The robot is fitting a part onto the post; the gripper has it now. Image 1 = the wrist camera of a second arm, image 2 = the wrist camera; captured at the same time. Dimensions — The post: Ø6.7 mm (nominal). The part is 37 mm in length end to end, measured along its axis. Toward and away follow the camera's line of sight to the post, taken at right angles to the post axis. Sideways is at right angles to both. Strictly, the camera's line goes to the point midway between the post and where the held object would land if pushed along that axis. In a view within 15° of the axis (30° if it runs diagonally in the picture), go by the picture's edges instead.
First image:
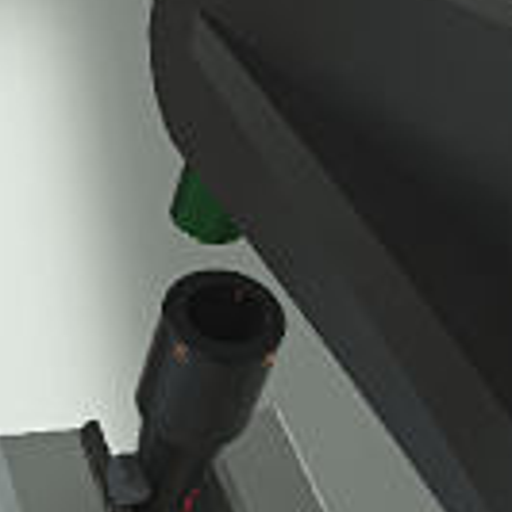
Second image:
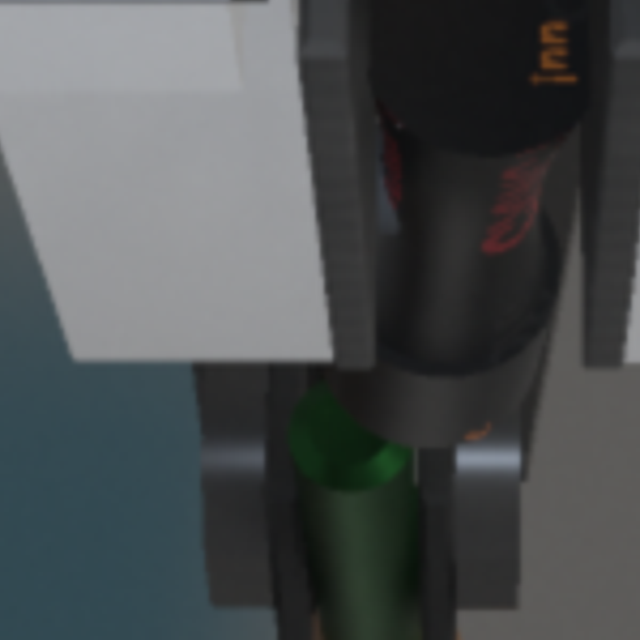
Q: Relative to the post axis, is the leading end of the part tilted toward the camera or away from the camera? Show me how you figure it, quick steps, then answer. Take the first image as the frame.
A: Leading end at (225, 312)
20 mm back along its center line: (173, 456)
If it were straight, that would be at (161, 467)
The difference has a component of 13.2 px away from the camera
At about 7.75 px/mm, that's 13.2 / 7.75 = 1.7 mm
Its back end leans asin(1.7 / 20) = 5° that way, so its leading end points toward the camera
=> Toward

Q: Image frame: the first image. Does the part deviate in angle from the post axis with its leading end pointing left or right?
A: Left
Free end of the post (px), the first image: (205, 227)
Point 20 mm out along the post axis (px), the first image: (143, 398)
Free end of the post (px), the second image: (350, 425)
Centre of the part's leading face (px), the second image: (427, 343)
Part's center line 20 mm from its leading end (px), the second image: (455, 199)
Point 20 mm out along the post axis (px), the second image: (334, 278)
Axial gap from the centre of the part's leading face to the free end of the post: 8.9 mm
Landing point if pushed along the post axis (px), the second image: (430, 405)
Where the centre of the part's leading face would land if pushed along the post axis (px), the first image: (255, 232)

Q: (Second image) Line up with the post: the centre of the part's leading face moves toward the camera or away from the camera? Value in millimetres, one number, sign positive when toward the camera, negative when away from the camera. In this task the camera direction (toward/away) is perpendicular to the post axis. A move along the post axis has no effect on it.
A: 0.7

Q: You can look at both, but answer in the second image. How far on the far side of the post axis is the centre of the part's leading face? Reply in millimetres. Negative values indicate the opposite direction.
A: 0.7
